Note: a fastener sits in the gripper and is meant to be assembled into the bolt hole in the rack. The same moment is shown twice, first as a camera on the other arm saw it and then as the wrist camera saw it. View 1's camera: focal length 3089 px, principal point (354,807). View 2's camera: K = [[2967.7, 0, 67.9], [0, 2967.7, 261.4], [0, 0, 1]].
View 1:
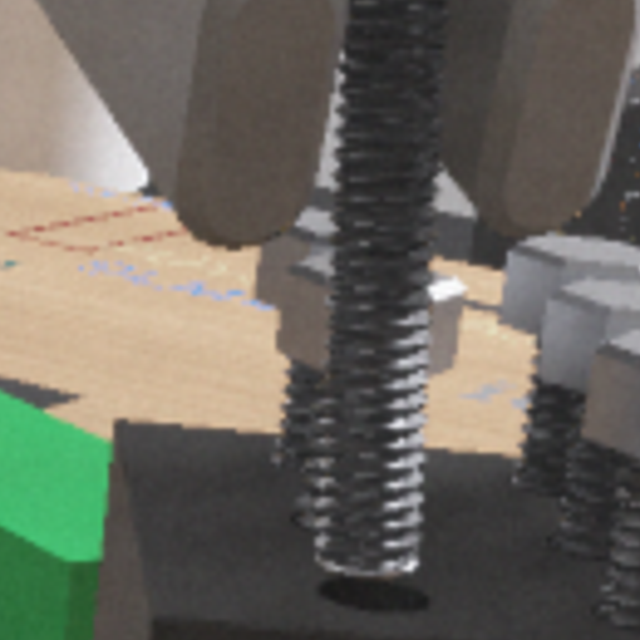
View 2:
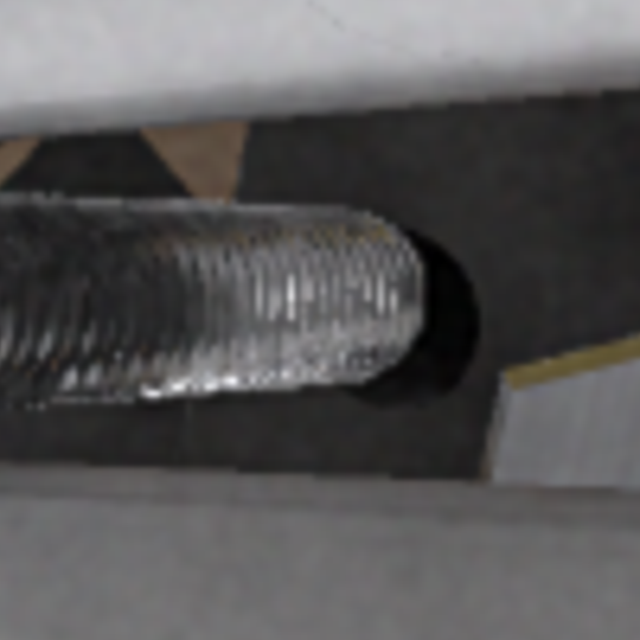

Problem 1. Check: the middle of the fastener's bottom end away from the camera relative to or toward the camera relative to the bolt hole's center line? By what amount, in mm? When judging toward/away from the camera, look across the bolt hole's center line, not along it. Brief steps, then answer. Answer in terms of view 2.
View 2: leading end at (350,294), bolt hole at (394,319)
View 1: leading end at (365,565), bolt hole at (373,595)
Let g be the gap along the axis, d the offset away from view 2's camera, and s the offset downward in view 2
s ≈ -1.6 mm
In view 2 it looks 1.7 mm out along the axis: 0.41 g + 0.91 d + 0.01 s = 1.7
In view 1 it looks 2.1 mm out along the axis: 0.96 g - 0.23 d + 0.17 s = 2.1
Solving: g = 2.6 mm, d = 0.7 mm
So: Away, 0.7 mm
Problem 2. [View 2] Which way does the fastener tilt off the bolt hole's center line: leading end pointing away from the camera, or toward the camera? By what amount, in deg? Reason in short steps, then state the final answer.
Leading end at (350,294)
30 mm back along its center line: (14,301)
If it were straight, that would be at (12,363)
The difference has a component of 13.4 px toward the camera
At about 22.88 px/mm, that's 13.4 / 22.88 = 0.6 mm
Its back end leans asin(0.6 / 30) = 1° that way, so its leading end points away from the camera
So: Away, 1 degree
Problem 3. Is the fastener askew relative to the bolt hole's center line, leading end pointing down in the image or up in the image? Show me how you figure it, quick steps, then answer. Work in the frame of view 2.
Leading end at (350,294)
30 mm back along its center line: (14,301)
If it were straight, that would be at (12,363)
The difference has a component of 60.6 px up in the image
At about 26.89 px/mm, that's 60.6 / 26.89 = 2.3 mm
Its back end leans asin(2.3 / 30) = 4° that way, so its leading end points down in the image
So: Down
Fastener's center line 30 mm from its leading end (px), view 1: (387,156)
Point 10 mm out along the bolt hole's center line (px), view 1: (390,465)
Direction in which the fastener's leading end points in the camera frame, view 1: [-0.05, 0.93, 0.37]
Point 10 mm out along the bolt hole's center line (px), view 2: (301,341)
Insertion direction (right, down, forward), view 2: [0.50, -0.08, 0.86]
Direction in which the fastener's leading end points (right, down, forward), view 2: [0.50, 0.00, 0.87]
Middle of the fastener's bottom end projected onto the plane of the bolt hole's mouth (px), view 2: (374,289)
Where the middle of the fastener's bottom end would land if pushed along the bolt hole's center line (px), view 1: (361,599)
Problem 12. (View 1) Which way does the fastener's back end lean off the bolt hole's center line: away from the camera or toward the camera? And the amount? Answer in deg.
Toward, 2 degrees
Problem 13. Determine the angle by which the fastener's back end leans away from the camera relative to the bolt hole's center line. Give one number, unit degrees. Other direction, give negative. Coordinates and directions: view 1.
-2
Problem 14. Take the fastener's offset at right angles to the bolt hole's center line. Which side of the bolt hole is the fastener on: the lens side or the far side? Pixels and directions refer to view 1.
the lens side
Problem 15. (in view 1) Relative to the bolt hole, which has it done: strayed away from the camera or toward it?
toward
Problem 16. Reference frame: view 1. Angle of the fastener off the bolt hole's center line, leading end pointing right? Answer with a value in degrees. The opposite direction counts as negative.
4
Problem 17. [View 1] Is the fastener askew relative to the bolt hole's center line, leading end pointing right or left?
Right
